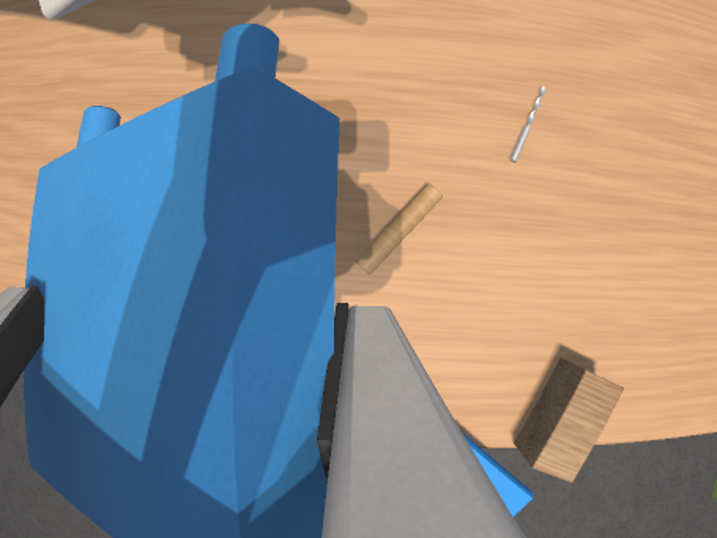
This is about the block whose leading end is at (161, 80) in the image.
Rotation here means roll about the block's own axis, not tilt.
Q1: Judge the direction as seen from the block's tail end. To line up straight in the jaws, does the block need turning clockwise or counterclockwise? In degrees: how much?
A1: Clockwise, 28°
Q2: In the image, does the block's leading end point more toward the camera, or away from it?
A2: Away
